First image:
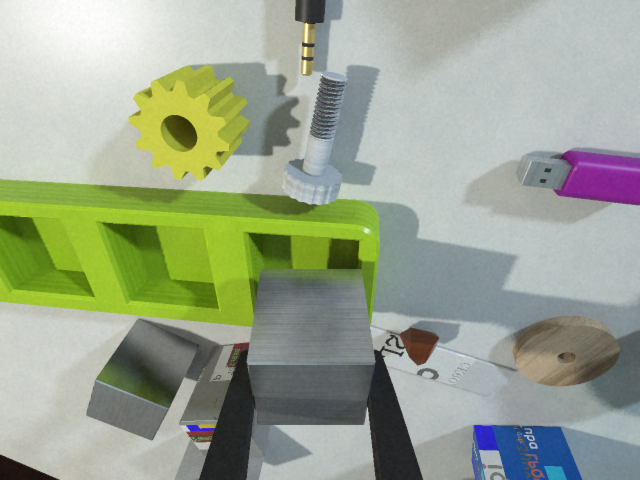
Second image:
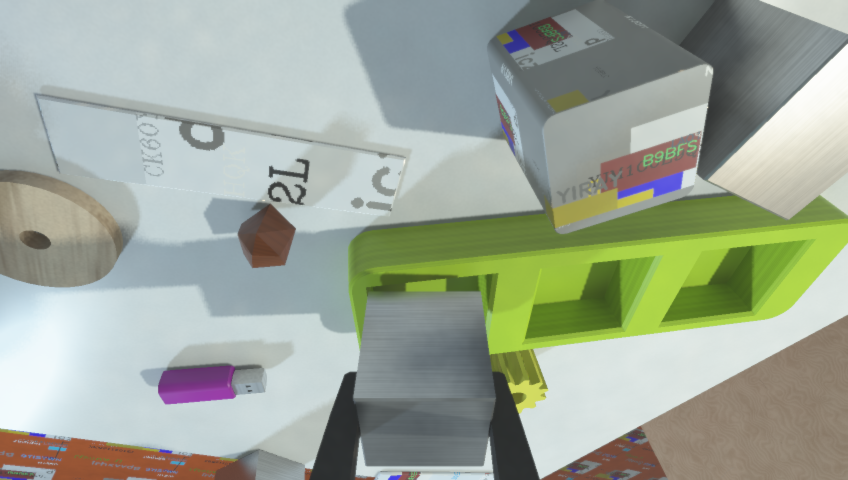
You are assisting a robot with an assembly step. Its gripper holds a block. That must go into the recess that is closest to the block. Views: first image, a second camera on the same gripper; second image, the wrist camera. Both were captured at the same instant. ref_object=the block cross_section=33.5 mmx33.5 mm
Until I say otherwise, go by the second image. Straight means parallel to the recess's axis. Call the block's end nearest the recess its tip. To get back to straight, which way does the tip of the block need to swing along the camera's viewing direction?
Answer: Toward the camera

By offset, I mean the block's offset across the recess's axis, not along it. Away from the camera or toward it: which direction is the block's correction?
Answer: Away from the camera.

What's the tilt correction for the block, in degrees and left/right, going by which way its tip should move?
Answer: 7.3° left

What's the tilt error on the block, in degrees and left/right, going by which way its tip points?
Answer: 7.3° right

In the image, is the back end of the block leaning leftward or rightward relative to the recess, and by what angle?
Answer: Leftward, 7.3°

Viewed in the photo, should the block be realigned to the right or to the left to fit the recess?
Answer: Right
